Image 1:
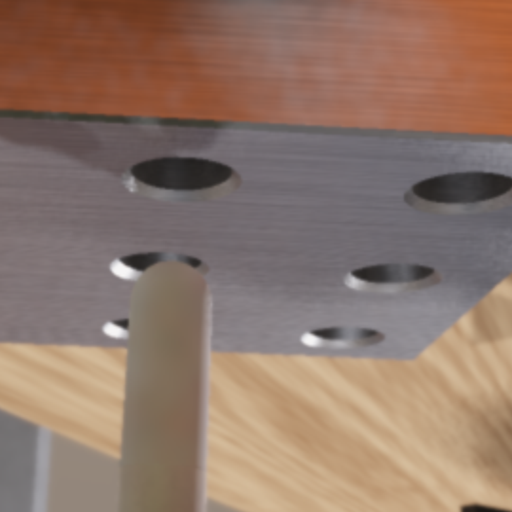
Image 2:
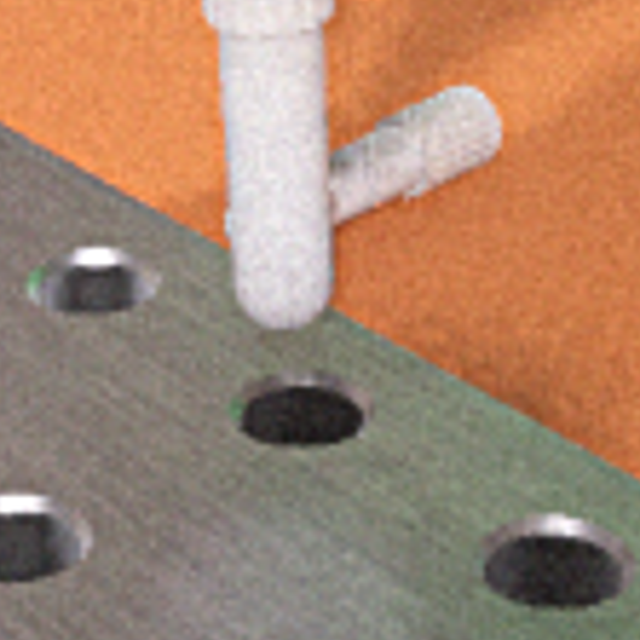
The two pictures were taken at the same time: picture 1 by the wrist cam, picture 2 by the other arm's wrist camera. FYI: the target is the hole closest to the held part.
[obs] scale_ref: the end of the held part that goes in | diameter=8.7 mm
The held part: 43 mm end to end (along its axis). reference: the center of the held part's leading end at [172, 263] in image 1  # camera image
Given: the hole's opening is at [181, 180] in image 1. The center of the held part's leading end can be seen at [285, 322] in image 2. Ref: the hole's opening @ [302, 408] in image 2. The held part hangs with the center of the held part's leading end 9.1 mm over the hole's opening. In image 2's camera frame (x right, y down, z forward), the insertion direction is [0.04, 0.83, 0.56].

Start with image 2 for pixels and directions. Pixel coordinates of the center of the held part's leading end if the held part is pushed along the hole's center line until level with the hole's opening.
[286, 410]
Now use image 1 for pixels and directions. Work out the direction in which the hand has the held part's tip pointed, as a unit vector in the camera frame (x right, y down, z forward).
[0.05, -0.89, 0.46]
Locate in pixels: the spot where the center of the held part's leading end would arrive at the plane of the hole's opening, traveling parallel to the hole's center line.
[174, 184]
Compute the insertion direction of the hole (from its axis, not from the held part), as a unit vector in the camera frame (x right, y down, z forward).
[0.02, -0.87, 0.48]
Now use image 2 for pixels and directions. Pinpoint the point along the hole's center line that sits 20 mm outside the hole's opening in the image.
[301, 211]
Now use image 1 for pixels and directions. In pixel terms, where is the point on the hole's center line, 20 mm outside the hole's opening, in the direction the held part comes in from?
[178, 362]
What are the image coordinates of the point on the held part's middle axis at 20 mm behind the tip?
[163, 457]
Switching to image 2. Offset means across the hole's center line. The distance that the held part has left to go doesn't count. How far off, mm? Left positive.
1.4 mm
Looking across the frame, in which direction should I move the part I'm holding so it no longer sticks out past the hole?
To the right.
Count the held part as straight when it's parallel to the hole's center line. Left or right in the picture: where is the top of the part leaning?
Left
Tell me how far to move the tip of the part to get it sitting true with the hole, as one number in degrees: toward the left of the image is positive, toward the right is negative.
2°
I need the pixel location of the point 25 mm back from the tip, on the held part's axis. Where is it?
[272, 61]
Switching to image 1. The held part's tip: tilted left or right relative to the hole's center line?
right
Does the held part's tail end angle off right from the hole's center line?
no
